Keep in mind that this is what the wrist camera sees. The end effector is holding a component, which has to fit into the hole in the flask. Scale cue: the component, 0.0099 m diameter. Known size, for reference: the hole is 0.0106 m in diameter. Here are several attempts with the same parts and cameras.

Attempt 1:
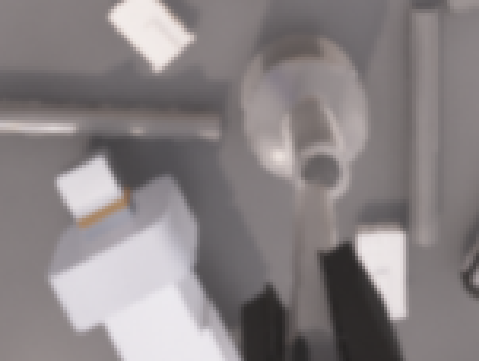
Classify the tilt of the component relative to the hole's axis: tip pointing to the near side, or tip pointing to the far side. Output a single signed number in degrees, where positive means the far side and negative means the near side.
11

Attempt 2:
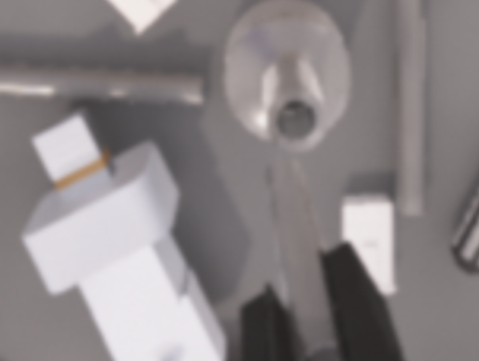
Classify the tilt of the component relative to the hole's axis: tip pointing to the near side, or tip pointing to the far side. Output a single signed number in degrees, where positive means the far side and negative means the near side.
1

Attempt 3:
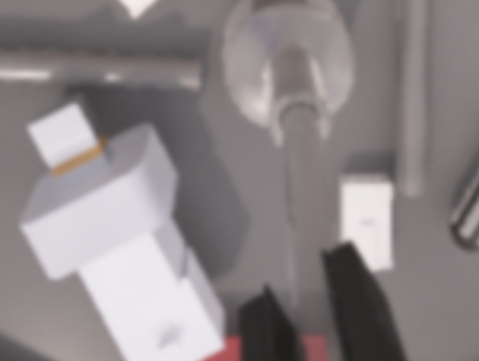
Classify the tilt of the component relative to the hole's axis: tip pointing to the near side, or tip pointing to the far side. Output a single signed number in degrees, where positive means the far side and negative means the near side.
-6

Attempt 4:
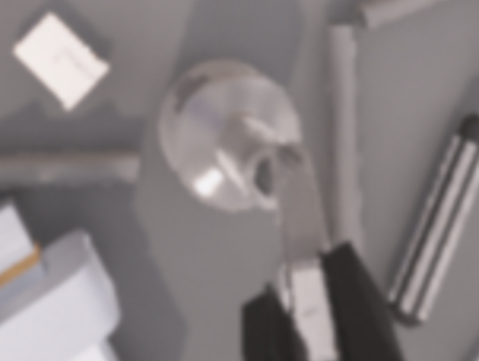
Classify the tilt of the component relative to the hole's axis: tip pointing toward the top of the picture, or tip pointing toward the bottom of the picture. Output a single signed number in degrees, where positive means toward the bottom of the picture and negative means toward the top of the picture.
-9

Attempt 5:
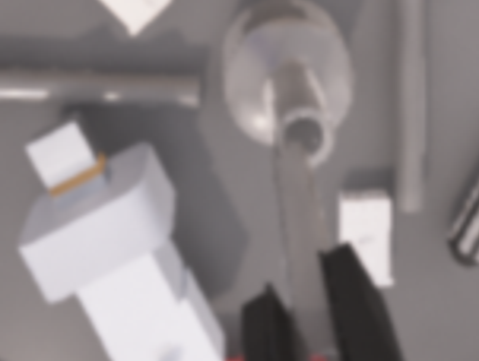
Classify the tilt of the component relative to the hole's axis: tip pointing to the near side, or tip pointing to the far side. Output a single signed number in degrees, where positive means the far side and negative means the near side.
2
